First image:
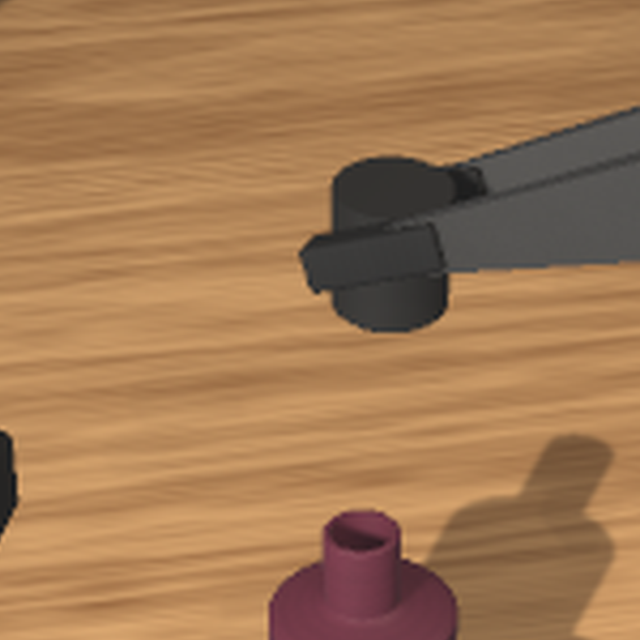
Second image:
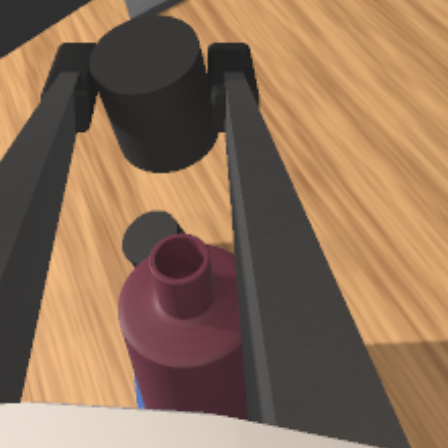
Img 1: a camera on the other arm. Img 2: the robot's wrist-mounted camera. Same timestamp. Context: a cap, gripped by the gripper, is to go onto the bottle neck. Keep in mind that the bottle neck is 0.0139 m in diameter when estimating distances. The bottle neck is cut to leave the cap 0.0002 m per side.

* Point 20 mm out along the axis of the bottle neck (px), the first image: (359, 435)
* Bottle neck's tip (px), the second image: (179, 257)
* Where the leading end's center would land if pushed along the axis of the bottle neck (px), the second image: (195, 273)
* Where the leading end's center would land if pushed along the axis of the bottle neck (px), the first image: (391, 523)
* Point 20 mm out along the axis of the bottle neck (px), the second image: (167, 201)
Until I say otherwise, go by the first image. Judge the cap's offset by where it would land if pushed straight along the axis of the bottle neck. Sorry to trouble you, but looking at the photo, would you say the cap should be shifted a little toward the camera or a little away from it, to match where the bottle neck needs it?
toward
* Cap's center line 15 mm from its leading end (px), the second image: (151, 78)
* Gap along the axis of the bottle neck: 44.8 mm
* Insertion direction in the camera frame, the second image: [0.12, 0.75, 0.65]
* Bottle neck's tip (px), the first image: (361, 531)
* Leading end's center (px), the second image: (169, 133)
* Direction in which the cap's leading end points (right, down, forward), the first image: [-0.04, 0.77, 0.63]
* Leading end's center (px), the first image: (389, 300)
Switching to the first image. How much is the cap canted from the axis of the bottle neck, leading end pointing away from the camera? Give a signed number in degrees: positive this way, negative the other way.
5
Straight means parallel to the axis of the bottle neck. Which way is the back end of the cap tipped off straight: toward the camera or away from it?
The back end is tipped toward the camera.
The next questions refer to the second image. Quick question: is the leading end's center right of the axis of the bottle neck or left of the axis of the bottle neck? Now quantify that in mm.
Right, 2.8 mm
